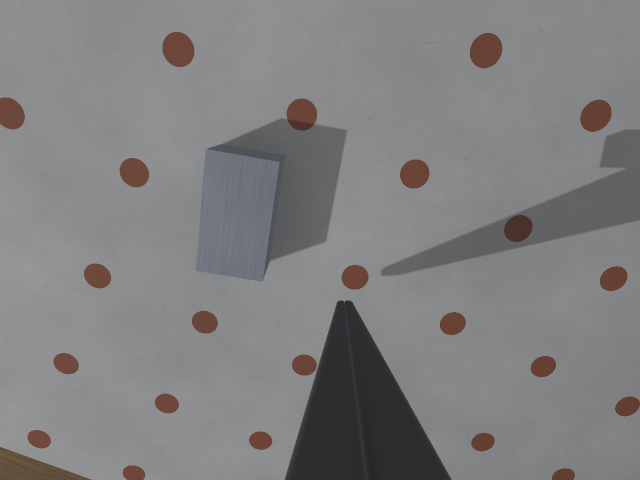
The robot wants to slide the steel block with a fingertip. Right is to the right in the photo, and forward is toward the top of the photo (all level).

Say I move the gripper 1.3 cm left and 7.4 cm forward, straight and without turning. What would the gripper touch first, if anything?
Nothing
